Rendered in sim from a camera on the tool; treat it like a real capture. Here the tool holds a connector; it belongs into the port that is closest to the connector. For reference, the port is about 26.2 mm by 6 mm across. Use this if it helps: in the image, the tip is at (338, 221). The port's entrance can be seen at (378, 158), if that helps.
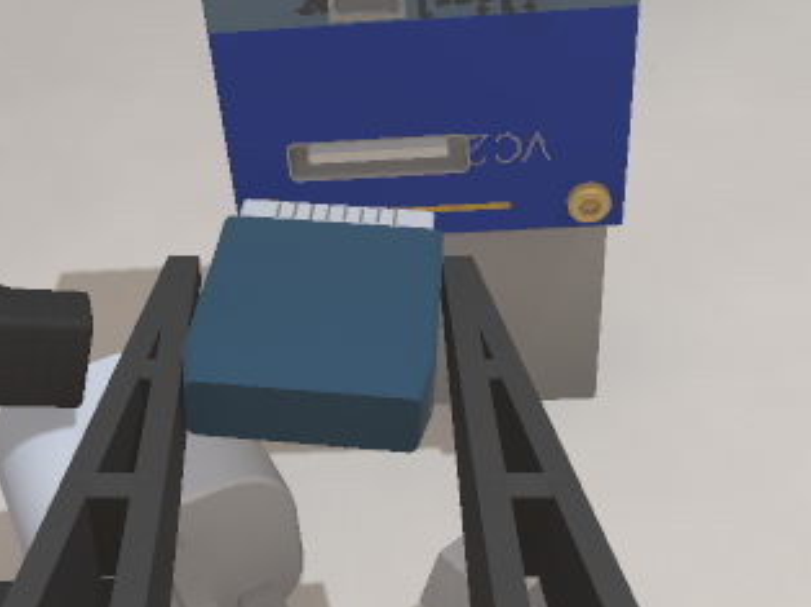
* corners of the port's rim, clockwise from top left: (288, 146), (466, 136), (467, 170), (292, 179)
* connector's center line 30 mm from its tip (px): (311, 363)
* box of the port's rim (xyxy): [288, 136, 467, 179]
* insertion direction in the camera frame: [0.04, -0.62, 0.78]
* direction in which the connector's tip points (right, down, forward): [0.11, -0.58, 0.81]
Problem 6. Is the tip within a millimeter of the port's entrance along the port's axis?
no
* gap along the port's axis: 18.8 mm
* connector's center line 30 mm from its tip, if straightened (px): (330, 373)
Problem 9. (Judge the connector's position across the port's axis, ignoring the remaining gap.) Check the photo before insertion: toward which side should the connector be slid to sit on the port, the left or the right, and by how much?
The right, 5.4 mm
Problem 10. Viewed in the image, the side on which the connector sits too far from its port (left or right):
Left
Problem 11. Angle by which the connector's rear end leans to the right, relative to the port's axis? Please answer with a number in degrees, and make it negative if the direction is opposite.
-4
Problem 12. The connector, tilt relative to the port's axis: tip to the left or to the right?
right
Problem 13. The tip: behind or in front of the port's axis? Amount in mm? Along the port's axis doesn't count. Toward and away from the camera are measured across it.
in front, 1.8 mm
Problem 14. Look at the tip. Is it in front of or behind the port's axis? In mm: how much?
in front, 1.8 mm
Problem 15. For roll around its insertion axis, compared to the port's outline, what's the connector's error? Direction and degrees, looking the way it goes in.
Clockwise 5°
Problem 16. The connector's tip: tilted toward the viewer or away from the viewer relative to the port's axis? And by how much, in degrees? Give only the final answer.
away, 3°
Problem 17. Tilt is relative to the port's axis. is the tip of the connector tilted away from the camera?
yes
